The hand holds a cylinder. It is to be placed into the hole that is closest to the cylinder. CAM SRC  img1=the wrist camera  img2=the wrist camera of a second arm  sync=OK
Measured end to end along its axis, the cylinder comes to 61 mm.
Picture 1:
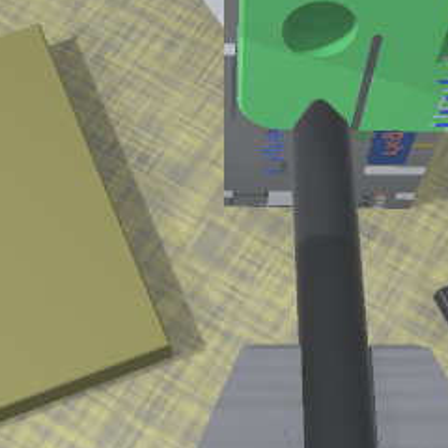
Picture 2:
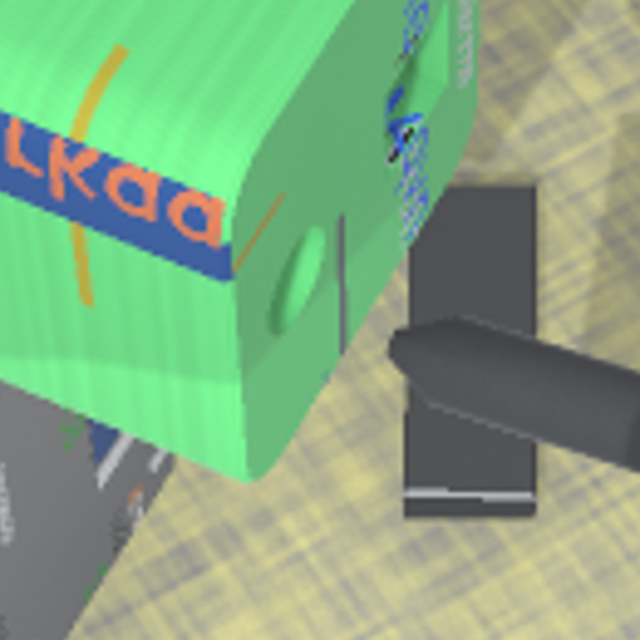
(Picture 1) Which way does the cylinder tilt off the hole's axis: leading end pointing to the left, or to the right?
left
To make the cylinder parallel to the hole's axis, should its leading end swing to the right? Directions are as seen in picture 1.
yes
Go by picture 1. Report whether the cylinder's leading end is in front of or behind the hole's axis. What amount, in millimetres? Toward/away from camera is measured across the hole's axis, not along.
behind, 4 mm
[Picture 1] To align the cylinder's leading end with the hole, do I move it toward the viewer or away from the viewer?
toward
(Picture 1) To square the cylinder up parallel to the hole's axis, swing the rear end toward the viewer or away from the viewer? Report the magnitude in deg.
away, 6°
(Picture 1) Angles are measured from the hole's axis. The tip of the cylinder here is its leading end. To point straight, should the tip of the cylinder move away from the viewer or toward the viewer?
toward
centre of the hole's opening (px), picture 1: [319, 30]
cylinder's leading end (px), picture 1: [318, 106]
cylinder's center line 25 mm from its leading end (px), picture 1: [327, 258]
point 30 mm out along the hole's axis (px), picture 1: [323, 223]
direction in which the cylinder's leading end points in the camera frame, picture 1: [0.00, -0.92, 0.38]
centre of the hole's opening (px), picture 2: [296, 281]
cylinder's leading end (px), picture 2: [394, 343]
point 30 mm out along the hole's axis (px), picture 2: [607, 407]
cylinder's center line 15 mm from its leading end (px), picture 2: [549, 393]
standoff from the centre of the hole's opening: 9 mm
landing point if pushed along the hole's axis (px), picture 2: [298, 304]
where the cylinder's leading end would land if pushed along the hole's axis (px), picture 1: [317, 50]
